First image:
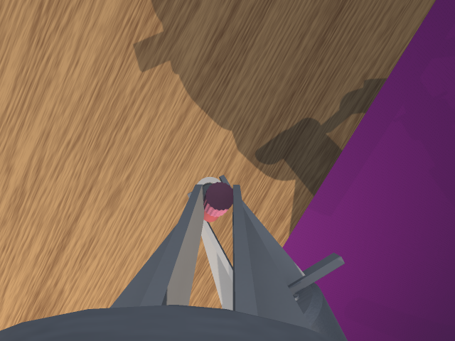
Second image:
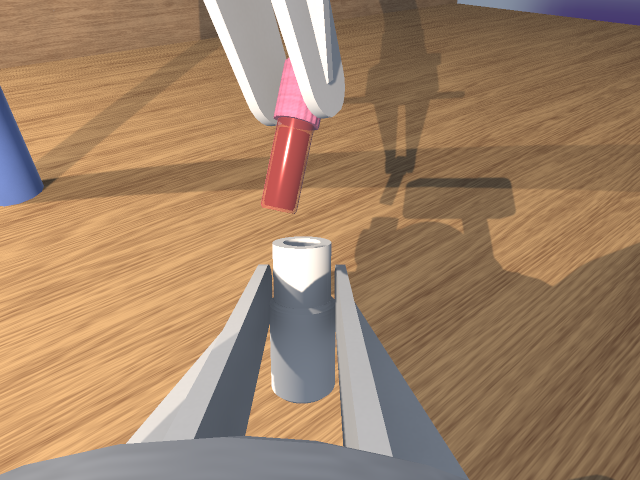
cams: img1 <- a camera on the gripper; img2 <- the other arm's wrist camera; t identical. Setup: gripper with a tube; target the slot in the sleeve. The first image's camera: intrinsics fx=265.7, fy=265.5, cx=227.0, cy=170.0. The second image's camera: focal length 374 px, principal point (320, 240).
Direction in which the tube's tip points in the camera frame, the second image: [-0.21, 0.98, 0.06]
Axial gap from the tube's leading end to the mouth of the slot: 11.2 mm
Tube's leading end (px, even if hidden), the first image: (210, 213)
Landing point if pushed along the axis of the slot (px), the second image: (279, 250)
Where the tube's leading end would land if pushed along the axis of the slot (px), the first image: (210, 212)
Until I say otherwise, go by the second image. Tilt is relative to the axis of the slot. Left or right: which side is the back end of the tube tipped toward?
Right
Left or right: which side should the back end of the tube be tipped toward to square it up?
Left
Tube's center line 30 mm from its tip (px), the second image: (300, 101)
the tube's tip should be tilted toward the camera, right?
no
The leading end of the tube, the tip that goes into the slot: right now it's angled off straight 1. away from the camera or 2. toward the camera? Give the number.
2
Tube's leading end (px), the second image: (278, 210)
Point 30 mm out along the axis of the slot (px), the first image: (209, 189)
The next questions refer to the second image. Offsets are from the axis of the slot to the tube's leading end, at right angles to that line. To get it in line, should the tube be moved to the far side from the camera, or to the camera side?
To the far side from the camera, 10.6 mm.
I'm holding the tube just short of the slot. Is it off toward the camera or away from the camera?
It's off toward the camera.
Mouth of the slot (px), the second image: (301, 242)
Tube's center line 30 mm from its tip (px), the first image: (217, 200)
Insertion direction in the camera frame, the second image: [0.00, 0.98, 0.20]
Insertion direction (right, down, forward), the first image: [-0.06, 0.12, 0.99]
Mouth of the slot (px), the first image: (209, 191)
